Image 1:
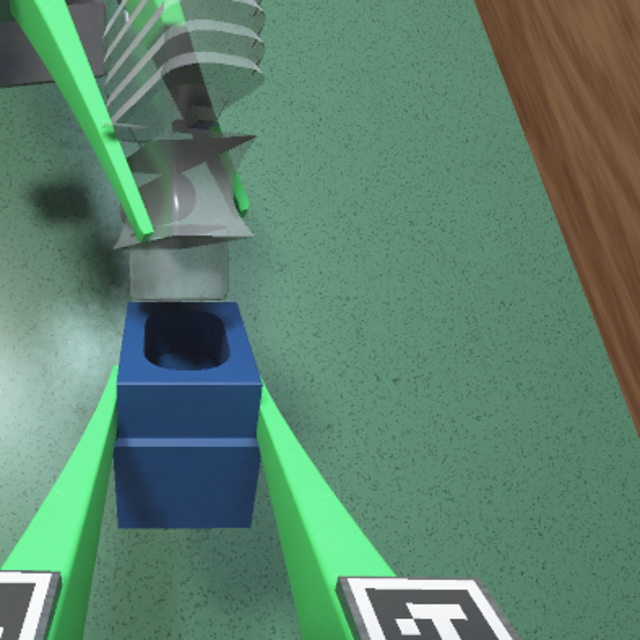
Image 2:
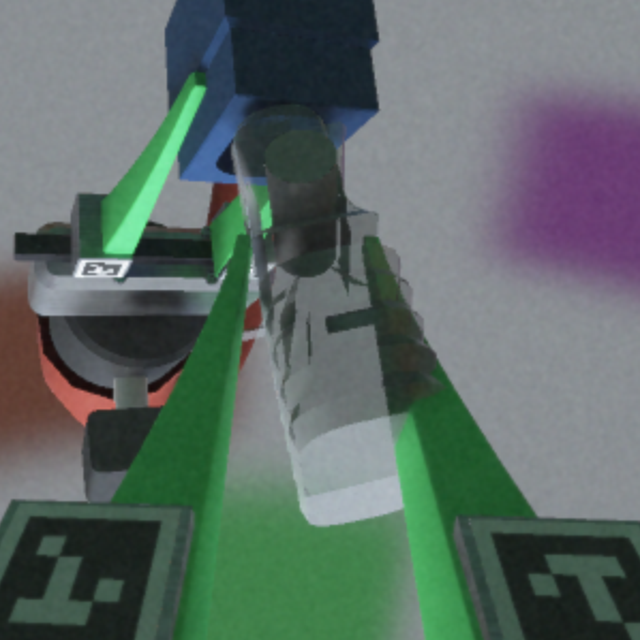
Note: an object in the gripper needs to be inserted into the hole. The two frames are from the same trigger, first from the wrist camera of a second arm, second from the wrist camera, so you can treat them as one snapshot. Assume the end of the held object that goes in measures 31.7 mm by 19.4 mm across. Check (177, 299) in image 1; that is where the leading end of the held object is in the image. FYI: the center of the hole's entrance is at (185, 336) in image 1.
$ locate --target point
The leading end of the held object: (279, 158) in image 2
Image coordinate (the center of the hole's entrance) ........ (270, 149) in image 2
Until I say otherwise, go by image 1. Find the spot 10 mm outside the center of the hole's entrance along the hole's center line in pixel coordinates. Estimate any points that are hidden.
(186, 300)

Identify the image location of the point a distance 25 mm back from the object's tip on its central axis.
(175, 199)

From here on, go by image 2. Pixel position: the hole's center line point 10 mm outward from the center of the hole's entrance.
(274, 189)

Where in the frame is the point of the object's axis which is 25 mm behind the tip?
(305, 249)

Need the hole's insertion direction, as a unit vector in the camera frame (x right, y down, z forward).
[-0.08, -0.96, 0.26]

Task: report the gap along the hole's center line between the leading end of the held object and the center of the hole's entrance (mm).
6

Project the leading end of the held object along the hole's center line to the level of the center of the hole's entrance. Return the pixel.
(277, 131)

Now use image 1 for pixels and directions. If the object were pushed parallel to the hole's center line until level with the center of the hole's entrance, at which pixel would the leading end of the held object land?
(176, 321)

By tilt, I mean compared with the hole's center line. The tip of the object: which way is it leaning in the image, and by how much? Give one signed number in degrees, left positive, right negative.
-2°

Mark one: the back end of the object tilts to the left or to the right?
left

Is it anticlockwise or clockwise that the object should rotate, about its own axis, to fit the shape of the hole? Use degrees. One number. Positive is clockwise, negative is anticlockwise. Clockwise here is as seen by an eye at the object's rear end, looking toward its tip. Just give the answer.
23

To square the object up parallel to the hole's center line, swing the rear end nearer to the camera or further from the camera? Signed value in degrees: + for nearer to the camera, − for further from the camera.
21

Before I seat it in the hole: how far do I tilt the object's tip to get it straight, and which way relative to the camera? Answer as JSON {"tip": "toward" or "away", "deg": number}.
{"tip": "away", "deg": 21}

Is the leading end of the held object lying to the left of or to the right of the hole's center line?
Left

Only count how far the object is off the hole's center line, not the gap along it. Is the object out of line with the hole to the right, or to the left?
left

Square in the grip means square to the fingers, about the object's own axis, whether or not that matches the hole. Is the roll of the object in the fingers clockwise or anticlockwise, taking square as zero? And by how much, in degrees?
4 degrees anticlockwise

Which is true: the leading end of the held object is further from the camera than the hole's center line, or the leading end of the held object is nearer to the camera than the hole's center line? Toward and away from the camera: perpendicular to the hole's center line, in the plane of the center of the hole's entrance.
Further

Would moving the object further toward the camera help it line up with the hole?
Yes
